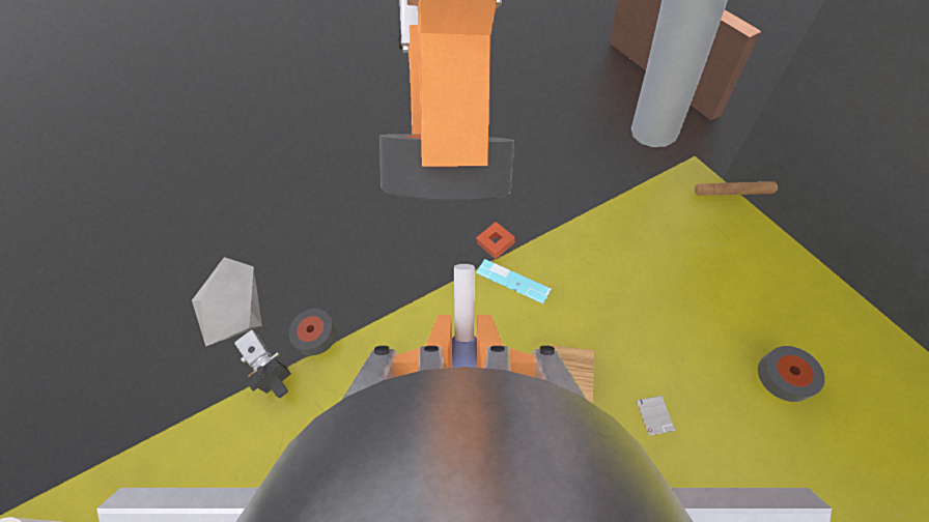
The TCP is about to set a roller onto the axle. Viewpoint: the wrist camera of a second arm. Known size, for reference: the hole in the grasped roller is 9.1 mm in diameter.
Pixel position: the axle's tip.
(464, 266)

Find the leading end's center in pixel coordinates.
(446, 189)

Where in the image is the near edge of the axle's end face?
(464, 269)

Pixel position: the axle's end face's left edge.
(454, 266)

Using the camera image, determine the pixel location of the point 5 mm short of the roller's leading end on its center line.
(446, 176)

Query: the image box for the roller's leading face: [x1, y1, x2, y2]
[380, 180, 510, 201]

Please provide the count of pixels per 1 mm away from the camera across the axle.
0.7

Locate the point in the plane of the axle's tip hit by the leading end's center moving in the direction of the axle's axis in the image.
(447, 266)

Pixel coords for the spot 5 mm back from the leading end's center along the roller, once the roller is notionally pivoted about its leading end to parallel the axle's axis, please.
(446, 176)

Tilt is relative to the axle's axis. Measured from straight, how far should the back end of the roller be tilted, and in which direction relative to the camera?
2°, away from the camera

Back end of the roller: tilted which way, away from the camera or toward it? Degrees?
Toward the camera, 2°

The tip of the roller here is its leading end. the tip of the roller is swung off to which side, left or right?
left

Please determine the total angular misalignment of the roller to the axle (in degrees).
3 deg
